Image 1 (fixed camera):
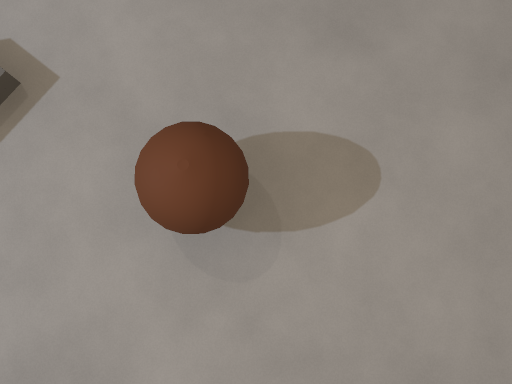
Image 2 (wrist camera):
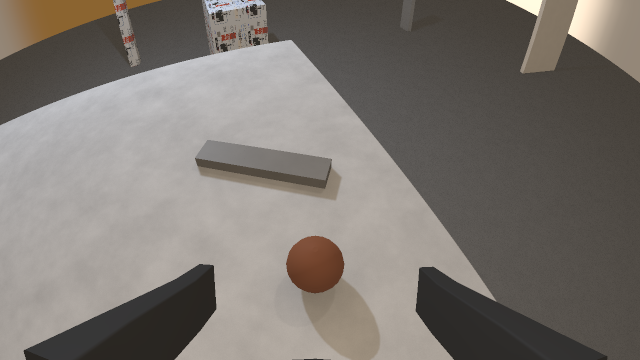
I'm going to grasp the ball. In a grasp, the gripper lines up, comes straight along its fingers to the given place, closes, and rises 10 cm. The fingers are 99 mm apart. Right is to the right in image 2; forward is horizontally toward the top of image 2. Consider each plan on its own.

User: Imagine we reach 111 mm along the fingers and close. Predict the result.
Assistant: The fingers miss it, and close on air.

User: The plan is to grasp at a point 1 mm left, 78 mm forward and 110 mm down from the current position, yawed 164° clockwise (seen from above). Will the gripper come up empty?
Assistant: No.

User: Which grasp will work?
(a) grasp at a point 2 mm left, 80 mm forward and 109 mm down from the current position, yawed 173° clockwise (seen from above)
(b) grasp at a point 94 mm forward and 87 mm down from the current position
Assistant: (a)

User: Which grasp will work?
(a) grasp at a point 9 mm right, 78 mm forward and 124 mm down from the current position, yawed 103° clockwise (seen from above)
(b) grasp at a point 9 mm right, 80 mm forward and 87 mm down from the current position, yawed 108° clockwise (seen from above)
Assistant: (a)

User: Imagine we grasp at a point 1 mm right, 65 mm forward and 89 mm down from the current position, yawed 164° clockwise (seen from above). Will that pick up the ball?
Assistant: No

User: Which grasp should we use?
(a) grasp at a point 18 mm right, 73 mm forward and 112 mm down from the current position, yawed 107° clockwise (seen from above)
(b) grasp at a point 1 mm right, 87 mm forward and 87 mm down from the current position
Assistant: (a)

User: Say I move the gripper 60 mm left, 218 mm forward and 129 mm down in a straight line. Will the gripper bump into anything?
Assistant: Yes.

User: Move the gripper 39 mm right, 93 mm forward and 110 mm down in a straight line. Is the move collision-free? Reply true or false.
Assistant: false
